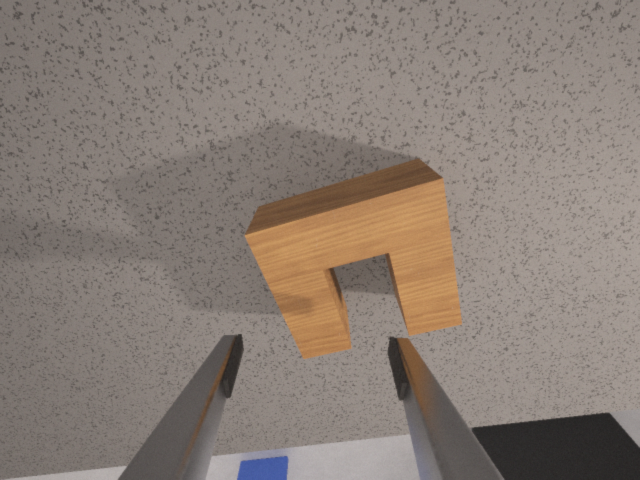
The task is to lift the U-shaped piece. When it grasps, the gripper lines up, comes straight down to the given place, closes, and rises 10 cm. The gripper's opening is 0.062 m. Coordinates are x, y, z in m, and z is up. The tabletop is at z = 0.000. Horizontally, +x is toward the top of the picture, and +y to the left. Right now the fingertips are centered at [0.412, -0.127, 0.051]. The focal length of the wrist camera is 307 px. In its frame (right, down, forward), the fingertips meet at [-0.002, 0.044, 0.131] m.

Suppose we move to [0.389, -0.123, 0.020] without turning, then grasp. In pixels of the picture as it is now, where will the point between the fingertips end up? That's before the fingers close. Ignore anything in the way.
[311, 331]

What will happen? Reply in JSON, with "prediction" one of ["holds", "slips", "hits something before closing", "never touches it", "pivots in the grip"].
{"prediction": "holds"}
